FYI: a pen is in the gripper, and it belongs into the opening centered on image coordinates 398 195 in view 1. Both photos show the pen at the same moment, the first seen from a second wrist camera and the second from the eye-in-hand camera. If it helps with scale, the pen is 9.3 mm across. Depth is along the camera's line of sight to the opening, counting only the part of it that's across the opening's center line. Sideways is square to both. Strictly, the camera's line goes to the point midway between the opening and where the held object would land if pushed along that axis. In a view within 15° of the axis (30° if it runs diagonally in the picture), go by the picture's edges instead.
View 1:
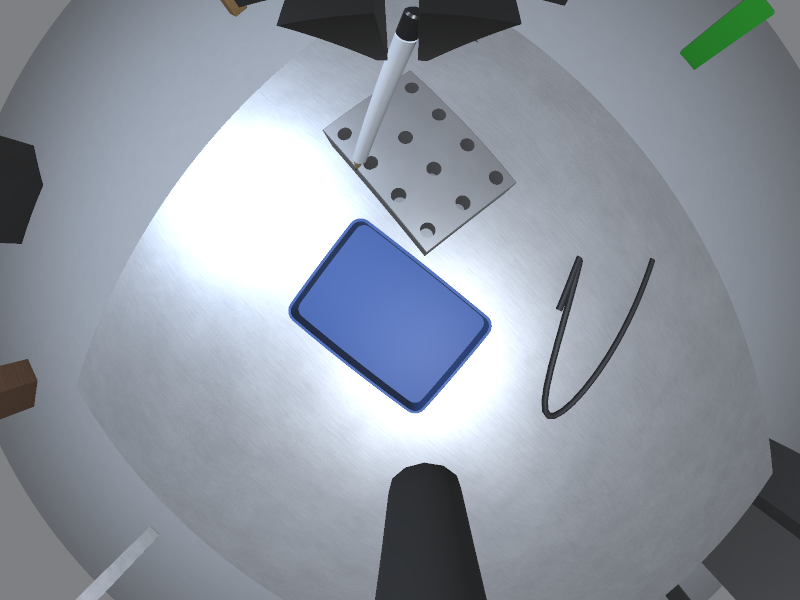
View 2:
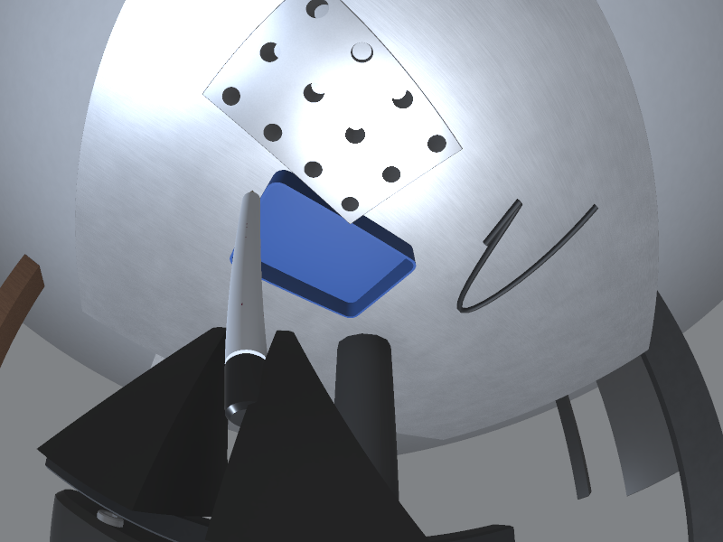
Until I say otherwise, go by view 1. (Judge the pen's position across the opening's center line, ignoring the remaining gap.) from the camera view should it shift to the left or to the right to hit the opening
to the right

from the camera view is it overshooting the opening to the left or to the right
to the left

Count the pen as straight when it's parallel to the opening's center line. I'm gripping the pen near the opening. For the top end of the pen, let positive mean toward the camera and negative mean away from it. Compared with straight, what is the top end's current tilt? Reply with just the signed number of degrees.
-3.8

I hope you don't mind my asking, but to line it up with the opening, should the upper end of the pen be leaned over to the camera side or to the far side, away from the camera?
Camera side

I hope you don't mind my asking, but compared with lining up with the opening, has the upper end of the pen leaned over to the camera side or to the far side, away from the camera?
Far side

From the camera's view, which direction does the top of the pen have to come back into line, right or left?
Left

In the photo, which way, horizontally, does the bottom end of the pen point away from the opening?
Left

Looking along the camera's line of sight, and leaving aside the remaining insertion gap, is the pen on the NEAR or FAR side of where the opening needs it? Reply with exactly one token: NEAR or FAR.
FAR

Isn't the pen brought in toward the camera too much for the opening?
No

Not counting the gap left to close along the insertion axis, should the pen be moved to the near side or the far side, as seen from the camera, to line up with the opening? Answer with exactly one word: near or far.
near
